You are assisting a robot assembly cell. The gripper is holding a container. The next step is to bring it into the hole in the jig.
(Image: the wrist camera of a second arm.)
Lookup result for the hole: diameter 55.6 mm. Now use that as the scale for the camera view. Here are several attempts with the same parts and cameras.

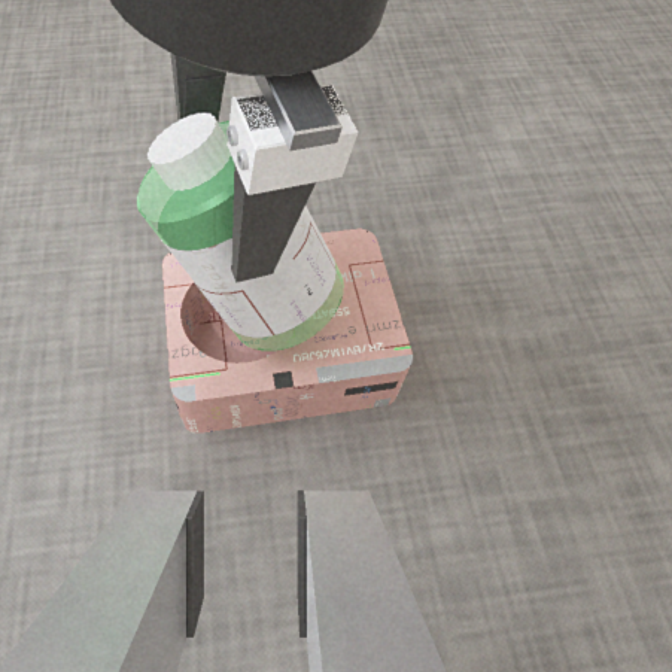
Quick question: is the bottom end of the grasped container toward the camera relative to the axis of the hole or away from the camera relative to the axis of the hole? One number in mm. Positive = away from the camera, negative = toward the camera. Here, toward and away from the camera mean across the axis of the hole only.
-4
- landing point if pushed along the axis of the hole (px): (287, 317)

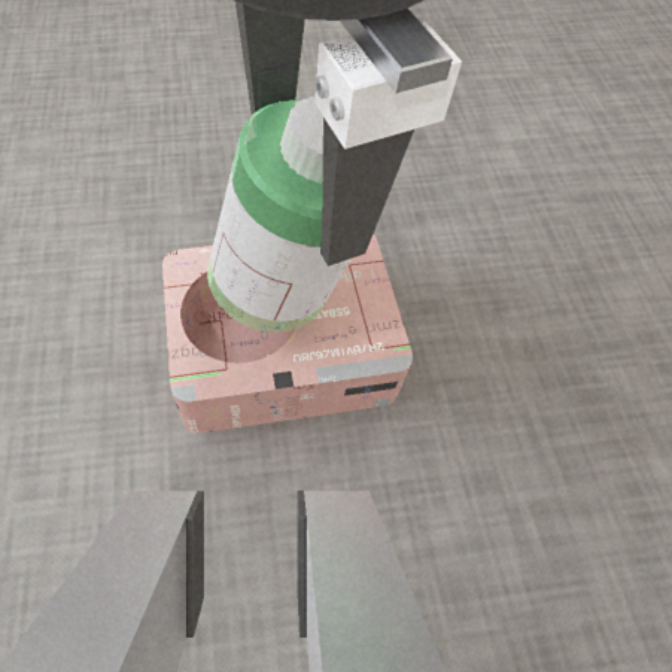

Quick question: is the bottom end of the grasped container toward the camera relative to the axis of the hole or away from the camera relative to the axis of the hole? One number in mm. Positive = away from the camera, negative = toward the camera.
4
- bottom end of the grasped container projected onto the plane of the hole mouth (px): (267, 301)

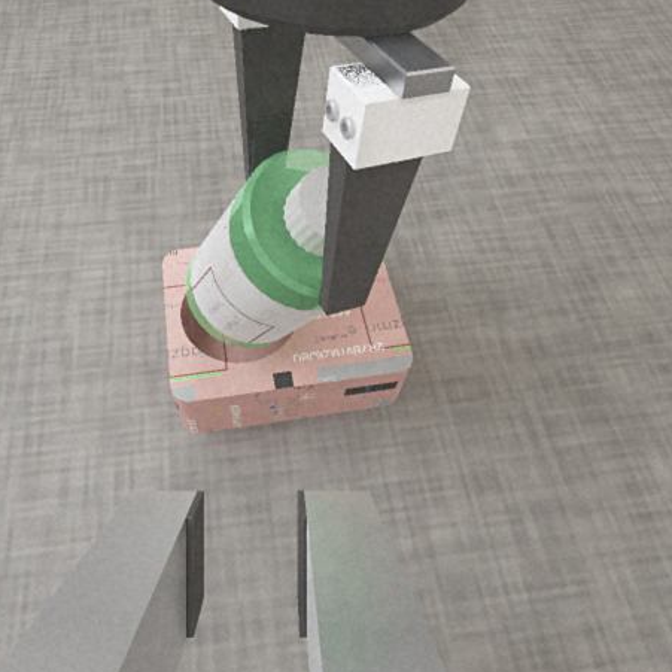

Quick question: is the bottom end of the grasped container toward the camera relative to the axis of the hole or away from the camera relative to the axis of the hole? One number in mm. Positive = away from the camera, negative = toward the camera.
2
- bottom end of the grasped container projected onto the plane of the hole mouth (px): (244, 305)

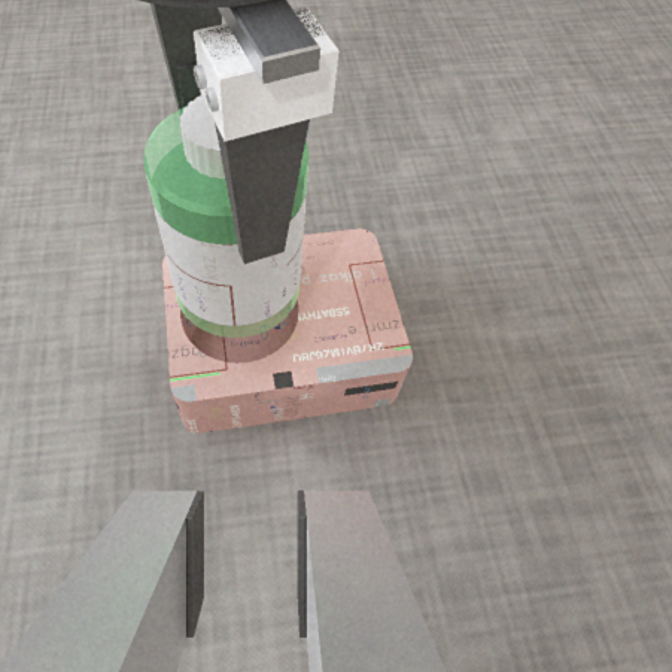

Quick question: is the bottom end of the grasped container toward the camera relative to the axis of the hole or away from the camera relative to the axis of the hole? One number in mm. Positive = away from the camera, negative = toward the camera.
0
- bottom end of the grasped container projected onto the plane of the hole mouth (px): (239, 309)
